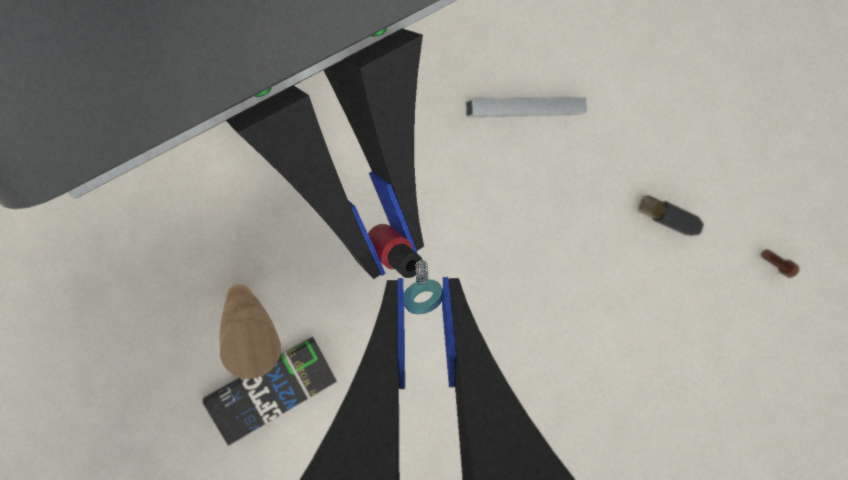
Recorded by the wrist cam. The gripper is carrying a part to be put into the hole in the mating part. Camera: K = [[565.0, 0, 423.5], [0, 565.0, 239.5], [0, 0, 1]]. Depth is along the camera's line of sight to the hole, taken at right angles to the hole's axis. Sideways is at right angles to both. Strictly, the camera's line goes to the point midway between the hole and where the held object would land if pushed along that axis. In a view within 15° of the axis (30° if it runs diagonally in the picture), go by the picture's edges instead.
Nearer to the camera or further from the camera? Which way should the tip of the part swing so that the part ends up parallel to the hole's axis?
nearer

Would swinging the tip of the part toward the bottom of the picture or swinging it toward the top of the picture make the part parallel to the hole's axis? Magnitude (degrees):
down, 29°

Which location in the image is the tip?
(421, 264)

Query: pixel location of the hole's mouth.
(411, 266)

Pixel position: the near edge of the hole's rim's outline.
(407, 262)

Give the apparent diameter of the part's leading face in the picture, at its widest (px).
13 px

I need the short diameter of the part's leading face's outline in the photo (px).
9 px

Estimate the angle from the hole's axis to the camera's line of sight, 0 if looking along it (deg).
40°

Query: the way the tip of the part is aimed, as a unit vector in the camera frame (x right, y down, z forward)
[-0.04, -0.62, 0.79]

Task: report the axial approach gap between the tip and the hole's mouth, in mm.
3.9 mm

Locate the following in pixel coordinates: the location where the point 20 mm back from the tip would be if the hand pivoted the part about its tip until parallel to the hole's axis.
(456, 293)

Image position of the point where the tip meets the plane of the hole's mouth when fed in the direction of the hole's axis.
(415, 259)

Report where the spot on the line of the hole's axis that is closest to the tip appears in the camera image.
(417, 271)
